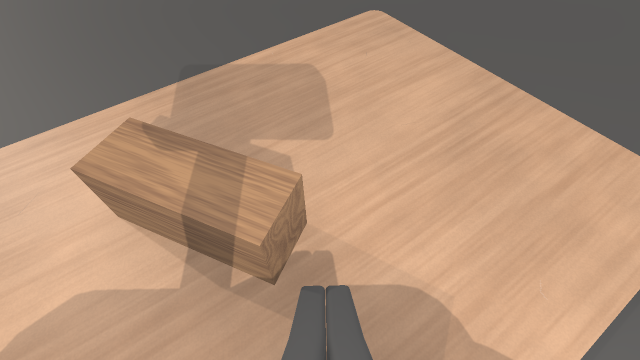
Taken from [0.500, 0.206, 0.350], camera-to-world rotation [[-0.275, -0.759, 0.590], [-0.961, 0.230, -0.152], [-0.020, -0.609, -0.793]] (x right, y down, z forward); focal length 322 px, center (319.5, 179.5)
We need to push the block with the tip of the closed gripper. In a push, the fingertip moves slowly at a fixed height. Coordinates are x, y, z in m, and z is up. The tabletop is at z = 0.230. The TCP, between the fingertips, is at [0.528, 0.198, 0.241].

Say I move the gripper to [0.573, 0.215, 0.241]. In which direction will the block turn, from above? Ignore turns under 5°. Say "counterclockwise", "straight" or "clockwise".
counterclockwise
